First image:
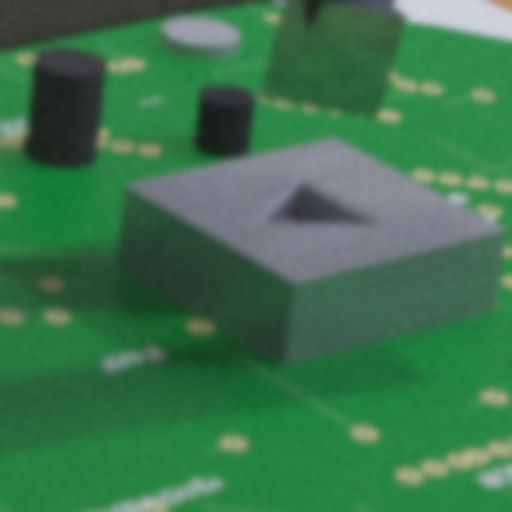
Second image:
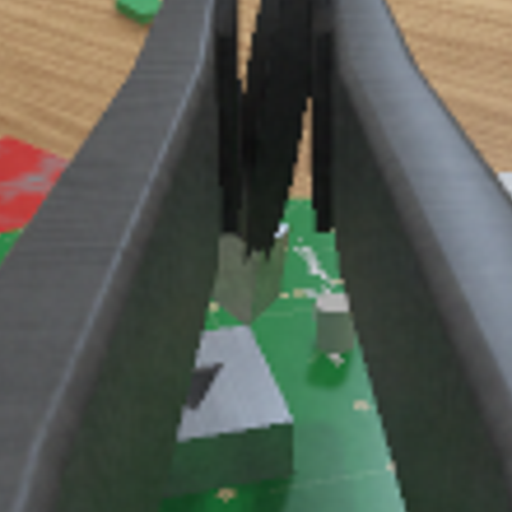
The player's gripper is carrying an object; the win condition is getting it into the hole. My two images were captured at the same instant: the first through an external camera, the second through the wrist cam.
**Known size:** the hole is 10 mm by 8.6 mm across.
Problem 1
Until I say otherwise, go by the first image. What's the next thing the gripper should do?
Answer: Swing the object's top 7.1 deg left and 6.9 deg away from the camera, pivoting on its bottom. Turn it 6.3 deg counterclockwise, as seen from its top. Shift the object 1 mm right and 9 mm away from the camera. Then push it straight in.
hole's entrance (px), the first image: (315, 207)
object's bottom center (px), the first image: (315, 92)
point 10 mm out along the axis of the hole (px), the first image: (330, 92)
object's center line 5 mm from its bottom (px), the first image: (330, 36)
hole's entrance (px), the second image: (185, 383)
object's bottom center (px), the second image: (243, 306)
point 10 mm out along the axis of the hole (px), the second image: (182, 310)
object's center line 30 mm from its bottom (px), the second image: (279, 60)
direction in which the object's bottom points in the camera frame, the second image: [-0.14, 0.97, 0.20]
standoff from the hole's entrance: 14 mm
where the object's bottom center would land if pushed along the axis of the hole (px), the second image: (246, 408)
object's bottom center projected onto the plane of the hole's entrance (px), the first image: (294, 250)
